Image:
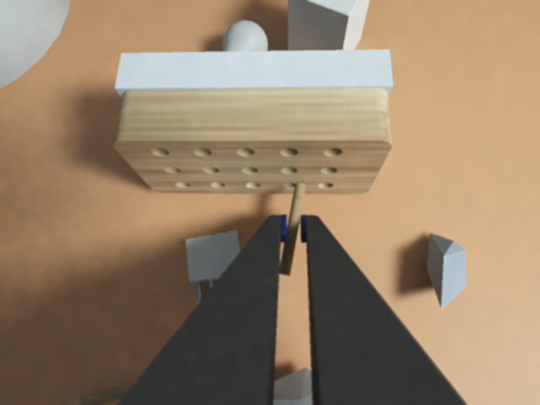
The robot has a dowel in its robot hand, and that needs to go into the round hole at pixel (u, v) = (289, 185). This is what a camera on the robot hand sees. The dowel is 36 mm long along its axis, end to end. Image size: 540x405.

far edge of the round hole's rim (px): (289, 188)
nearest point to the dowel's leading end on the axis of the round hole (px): (289, 190)
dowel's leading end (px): (300, 185)
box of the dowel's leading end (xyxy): [295, 182, 306, 187]
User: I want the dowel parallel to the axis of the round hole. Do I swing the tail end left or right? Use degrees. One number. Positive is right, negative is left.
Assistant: 10
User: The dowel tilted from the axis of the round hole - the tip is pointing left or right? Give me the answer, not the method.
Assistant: right
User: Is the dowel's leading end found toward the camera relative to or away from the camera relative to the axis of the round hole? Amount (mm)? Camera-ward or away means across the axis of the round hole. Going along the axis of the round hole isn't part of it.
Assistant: 6 mm toward
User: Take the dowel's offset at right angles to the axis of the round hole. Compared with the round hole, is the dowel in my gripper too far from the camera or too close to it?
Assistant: It's too close to the camera.
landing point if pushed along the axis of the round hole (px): (300, 180)
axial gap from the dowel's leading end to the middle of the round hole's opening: 2 mm
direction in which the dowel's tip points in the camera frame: [0.19, -0.93, 0.32]
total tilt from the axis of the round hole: 10°
